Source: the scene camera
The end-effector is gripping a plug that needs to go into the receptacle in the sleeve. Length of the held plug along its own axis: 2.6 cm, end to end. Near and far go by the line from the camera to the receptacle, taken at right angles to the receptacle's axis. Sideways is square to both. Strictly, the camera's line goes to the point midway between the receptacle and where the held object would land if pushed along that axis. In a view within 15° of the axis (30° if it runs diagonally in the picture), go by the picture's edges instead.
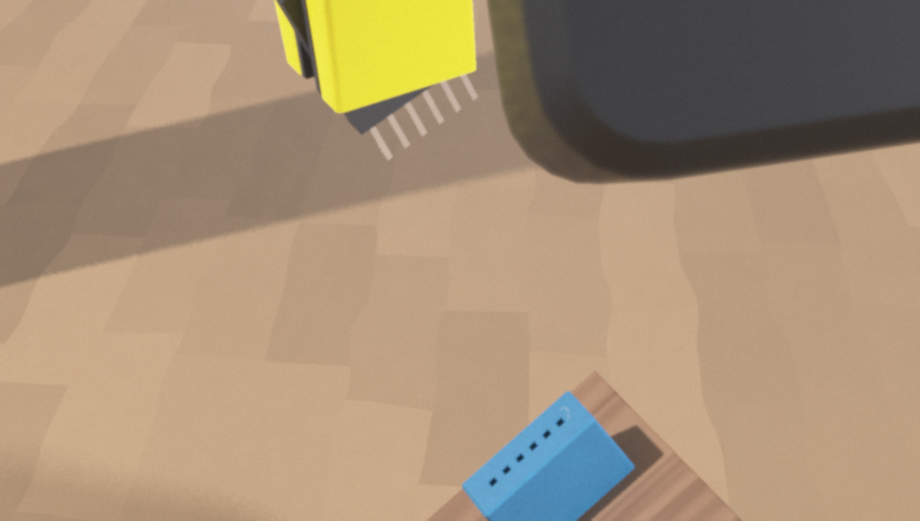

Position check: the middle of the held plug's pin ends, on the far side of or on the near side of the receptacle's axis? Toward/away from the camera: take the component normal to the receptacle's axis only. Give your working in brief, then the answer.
Tip at (431, 127), receptacle at (526, 451)
Gap along the axis ≈ 51.6 mm
Pushed straight in, it lands at (615, 362)
Its miss has a component of 10.2 px to the far side
Scale that way ≈ 5.1 px/mm
Offset = 10.2 / 5.1 = 2.0 mm
=> far side
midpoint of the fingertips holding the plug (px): (380, 65)
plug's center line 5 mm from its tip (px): (414, 96)
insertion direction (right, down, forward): [0.50, 0.59, 0.63]
